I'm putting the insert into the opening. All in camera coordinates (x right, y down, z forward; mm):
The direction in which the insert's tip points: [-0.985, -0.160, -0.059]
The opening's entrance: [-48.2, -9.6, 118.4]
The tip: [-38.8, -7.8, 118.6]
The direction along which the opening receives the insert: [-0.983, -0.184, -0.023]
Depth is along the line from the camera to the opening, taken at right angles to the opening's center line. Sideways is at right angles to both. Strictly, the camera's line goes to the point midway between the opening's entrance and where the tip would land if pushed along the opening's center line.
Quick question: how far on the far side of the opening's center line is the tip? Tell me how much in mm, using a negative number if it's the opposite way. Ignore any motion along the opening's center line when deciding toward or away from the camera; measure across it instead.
0.0

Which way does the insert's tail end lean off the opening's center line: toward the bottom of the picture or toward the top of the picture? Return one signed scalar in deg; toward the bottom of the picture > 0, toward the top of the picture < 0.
-1

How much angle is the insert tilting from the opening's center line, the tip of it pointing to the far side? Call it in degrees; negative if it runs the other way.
-2
